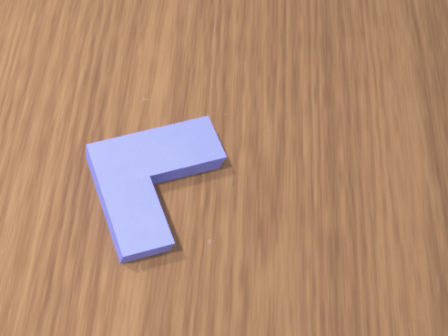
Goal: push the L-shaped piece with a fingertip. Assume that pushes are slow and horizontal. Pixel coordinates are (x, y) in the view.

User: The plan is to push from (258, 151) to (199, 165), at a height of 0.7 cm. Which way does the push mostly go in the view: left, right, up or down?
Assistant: left

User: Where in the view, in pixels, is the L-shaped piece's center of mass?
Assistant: (147, 177)

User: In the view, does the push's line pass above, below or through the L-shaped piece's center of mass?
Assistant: Through it

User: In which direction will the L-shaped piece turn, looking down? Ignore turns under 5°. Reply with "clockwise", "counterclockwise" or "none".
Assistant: none
